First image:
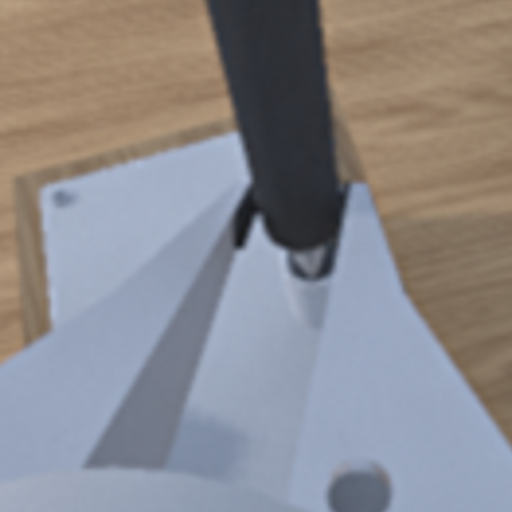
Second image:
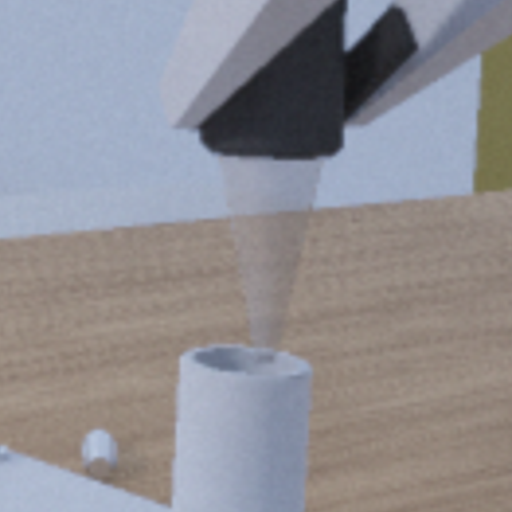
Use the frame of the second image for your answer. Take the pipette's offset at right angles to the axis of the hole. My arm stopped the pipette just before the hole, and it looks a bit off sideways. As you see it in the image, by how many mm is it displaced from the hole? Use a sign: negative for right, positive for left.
-2.2 mm
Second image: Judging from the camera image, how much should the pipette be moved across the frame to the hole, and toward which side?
2.2 mm toward the left
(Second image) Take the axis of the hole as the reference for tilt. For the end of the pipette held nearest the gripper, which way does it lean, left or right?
left
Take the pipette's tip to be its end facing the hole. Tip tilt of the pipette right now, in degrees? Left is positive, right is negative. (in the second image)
-2°
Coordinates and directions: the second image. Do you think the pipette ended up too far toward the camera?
Yes
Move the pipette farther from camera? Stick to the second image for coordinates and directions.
Yes
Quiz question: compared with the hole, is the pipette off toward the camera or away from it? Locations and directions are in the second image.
Toward it
